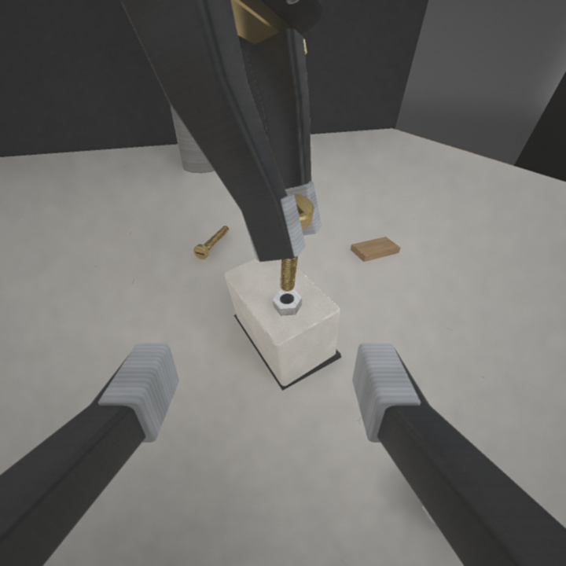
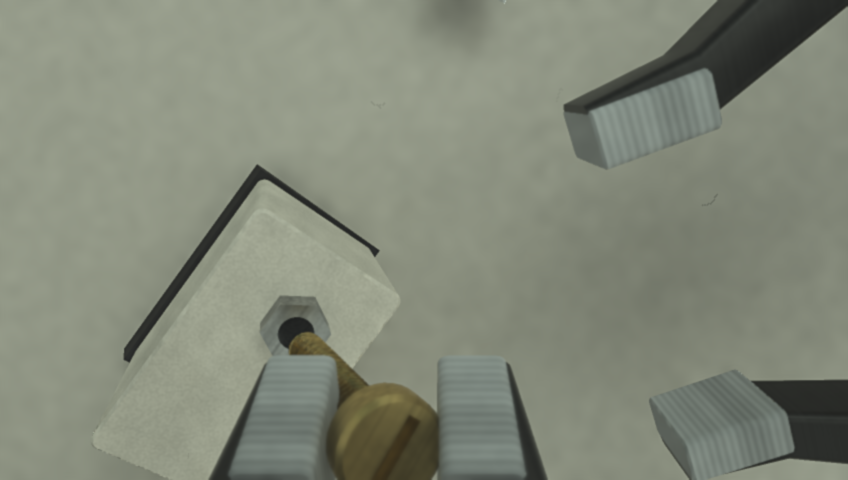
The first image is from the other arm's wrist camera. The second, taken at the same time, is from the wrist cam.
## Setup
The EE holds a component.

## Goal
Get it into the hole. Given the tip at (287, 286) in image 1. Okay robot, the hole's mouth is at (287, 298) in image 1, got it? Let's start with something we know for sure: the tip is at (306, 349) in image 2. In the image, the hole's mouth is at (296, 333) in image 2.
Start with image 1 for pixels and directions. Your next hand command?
Swing the component's tail end 5.8 degrees left and 12.3 degrees away from the camera, pivoting on its tip. Move the component 0.8 mm left and 2.2 mm away from the camera. Then slide it straight in.
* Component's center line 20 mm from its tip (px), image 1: (289, 263)
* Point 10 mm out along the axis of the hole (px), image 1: (285, 286)
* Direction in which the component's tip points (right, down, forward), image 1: [-0.04, 0.56, 0.83]
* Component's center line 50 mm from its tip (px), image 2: (380, 438)
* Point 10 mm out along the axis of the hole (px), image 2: (298, 351)
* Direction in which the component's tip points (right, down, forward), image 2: [-0.40, -0.06, 0.91]
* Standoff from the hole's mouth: 12.5 mm
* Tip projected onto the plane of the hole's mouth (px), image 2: (303, 326)
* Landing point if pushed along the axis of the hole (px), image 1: (288, 301)

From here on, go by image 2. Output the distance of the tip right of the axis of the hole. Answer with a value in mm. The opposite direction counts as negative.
1.8

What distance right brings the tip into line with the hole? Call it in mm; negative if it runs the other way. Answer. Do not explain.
-1.8
